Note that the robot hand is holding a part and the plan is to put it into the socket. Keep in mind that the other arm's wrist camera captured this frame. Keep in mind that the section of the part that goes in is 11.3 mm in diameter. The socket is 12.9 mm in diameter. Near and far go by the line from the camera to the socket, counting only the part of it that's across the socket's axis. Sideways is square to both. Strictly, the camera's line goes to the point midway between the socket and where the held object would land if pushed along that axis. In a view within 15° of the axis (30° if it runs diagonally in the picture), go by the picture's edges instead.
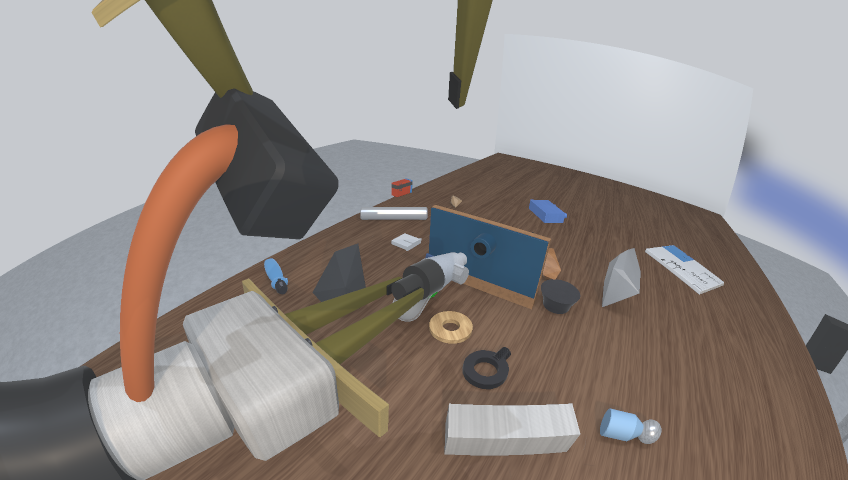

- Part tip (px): (461, 258)
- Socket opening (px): (480, 248)
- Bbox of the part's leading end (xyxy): [456, 252, 467, 264]
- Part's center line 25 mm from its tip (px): (444, 267)
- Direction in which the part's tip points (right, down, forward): [0.62, -0.26, 0.74]
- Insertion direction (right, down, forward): [0.54, -0.38, 0.75]
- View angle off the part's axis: 38°
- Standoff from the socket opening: 25.9 mm
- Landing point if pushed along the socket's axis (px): (475, 247)
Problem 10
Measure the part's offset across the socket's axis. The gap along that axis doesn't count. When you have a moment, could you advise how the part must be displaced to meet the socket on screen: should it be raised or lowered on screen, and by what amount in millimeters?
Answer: Lowered, 4.3 mm
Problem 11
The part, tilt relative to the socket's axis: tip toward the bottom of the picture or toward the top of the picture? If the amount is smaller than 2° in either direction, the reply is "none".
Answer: Down
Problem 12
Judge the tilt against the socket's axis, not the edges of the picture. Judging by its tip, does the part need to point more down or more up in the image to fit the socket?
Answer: up
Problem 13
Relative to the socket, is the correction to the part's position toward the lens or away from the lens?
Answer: Toward the lens
